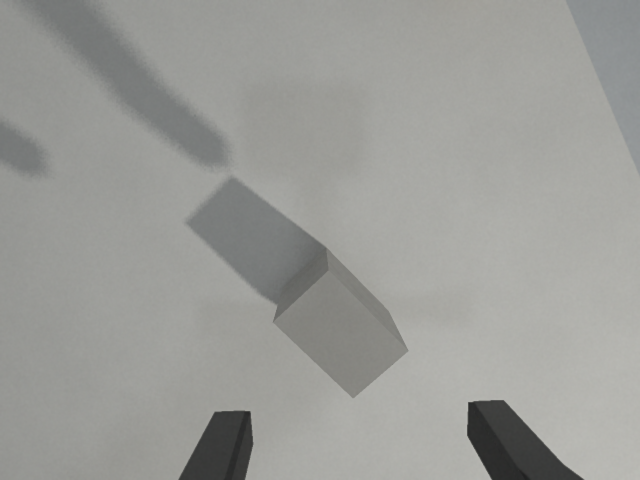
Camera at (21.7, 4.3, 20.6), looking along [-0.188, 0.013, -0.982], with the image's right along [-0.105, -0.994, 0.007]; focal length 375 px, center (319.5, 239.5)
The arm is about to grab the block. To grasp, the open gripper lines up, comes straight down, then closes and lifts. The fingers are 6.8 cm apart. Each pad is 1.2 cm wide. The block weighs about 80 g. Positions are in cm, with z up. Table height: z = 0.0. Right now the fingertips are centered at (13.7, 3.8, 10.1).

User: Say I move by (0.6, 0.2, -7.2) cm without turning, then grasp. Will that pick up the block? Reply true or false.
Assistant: true

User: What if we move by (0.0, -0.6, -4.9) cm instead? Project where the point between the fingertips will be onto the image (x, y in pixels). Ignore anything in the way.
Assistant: (361, 347)

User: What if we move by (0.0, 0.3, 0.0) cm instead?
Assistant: (350, 423)

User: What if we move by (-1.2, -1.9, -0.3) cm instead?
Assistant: (419, 444)
